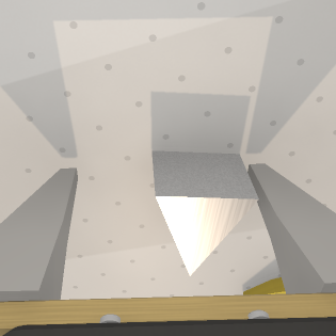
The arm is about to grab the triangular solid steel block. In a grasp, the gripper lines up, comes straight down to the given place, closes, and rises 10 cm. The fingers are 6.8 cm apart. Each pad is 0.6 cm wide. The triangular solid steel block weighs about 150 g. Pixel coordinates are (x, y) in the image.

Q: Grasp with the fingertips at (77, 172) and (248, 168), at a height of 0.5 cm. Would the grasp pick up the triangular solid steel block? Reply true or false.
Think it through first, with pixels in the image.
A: Way in: clear.
The fingers overlap it by 1.8 cm from their tips.
Width at the pads: 3.4 cm
Once gripped, the pads press on it about 5° from head-on.
Weight: about 150 g
Center of mass: (195, 201), 1.0 cm horizontally from the middle of where it's gripped
The pads can hold that.
Answer: true
